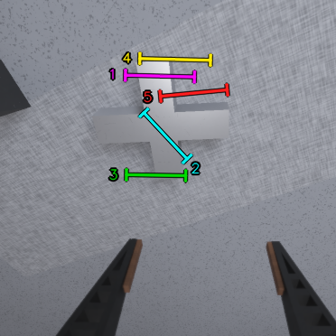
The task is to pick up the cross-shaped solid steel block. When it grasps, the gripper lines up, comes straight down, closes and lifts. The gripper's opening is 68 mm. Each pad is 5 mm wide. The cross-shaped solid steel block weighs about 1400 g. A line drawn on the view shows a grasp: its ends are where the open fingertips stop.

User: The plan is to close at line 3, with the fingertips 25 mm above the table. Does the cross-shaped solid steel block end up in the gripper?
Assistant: No.
